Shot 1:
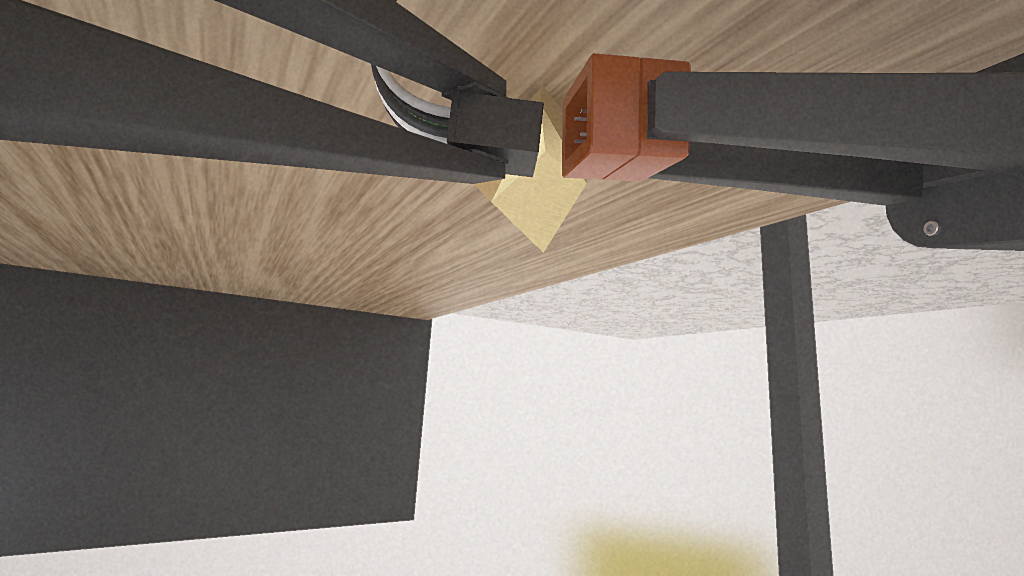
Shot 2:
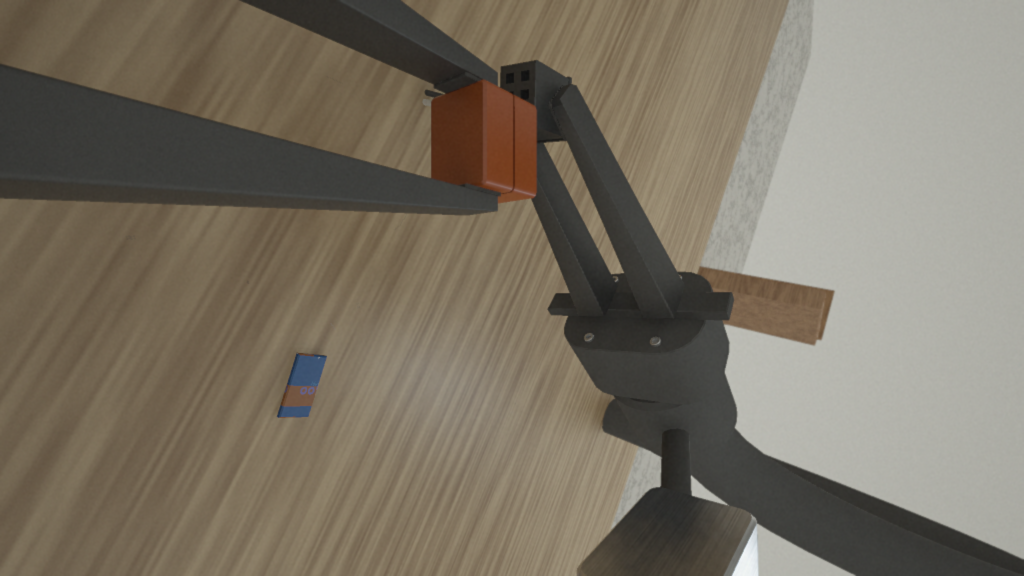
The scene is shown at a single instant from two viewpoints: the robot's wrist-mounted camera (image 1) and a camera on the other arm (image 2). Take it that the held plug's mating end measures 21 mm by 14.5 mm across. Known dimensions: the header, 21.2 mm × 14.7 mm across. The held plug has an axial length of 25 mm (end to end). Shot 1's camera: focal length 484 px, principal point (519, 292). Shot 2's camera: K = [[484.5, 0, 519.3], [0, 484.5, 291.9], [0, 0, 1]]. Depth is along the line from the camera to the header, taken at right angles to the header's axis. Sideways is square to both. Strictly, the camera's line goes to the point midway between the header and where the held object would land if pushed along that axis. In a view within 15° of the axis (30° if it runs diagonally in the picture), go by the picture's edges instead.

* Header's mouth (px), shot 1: (575, 122)
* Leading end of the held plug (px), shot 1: (538, 142)
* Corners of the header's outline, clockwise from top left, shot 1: (587, 75), (586, 138), (564, 161), (565, 108)
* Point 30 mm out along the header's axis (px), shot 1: (456, 114)
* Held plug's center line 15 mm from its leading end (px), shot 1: (488, 136)
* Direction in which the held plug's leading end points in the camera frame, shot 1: [0.99, 0.11, 0.04]
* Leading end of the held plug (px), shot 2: (517, 95)
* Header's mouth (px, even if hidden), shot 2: (508, 157)
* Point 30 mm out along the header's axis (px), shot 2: (559, 175)
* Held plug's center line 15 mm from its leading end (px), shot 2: (539, 105)
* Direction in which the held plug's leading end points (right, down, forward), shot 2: [-0.53, 0.10, -0.84]
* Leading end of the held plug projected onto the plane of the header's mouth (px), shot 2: (506, 90)
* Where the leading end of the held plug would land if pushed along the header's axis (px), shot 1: (556, 143)
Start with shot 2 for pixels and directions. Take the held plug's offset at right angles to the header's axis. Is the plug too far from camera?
Yes
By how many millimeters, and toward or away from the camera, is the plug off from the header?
12 mm away from the camera.
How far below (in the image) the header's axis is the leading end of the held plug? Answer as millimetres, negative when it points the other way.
-19
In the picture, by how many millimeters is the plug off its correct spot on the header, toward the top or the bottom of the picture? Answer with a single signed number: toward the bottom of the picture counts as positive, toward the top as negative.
-19 mm
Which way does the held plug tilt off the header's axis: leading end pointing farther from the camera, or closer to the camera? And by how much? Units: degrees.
8° closer
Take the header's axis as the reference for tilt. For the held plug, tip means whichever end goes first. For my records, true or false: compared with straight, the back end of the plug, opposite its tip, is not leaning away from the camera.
False
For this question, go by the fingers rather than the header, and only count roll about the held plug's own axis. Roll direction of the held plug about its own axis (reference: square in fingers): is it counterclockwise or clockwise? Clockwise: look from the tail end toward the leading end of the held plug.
Counterclockwise
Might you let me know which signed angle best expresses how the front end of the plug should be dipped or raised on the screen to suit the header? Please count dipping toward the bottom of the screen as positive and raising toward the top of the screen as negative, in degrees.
-3°
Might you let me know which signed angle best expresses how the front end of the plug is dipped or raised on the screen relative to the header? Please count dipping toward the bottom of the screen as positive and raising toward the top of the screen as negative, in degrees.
+3°
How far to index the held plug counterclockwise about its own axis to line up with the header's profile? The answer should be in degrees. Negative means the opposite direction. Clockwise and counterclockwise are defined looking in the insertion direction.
-6
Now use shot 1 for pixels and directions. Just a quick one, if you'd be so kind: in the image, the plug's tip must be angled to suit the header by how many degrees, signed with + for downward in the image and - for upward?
-3°
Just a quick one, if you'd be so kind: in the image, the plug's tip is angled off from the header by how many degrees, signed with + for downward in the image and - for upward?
+3°
